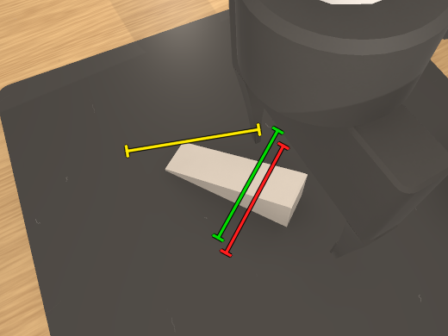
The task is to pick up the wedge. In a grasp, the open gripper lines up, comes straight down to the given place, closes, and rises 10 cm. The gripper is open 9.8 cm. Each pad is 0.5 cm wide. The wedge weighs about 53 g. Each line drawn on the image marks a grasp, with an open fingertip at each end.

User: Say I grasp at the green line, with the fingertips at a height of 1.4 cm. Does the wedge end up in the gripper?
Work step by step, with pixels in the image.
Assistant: Open fingertips: [218, 237] and [277, 130]
Way in: clear.
The fingers overlap it by 1.2 cm from their tips.
Width at the pads: 2.6 cm
Once gripped, the pads press on it head-on.
Weight: about 53 g
Center of mass: [249, 183], 0.1 cm horizontally from the middle of where it's gripped
The pads can hold that.
Answer: Yes
